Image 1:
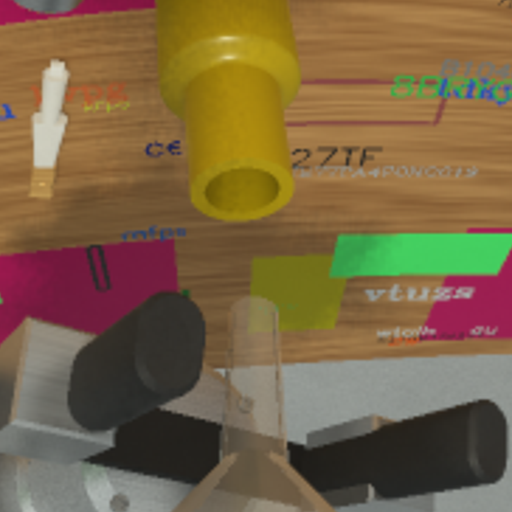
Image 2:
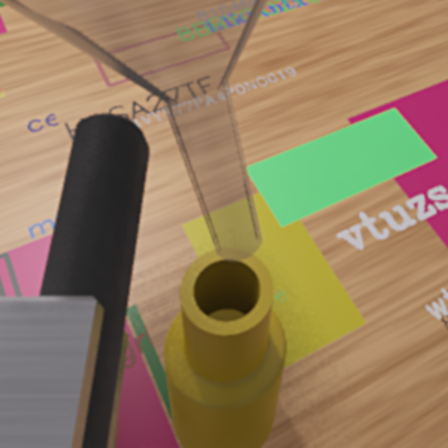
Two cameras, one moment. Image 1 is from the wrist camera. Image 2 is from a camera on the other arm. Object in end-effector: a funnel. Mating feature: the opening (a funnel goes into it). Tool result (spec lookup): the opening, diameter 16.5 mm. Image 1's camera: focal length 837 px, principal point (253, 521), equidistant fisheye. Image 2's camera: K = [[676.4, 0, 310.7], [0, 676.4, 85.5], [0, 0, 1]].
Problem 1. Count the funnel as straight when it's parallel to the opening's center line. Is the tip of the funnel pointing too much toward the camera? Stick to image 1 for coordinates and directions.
No

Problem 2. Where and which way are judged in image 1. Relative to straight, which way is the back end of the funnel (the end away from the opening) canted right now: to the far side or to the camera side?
Camera side

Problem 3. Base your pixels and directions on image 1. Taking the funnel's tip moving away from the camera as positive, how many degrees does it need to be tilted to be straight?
-18°

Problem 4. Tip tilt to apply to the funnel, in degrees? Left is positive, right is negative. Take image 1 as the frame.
+4°

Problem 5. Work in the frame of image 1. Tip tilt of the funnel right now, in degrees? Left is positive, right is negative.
-4°

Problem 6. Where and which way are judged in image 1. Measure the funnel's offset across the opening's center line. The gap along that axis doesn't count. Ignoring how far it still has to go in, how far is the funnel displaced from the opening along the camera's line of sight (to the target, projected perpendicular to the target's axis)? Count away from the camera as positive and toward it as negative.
+4.7 mm
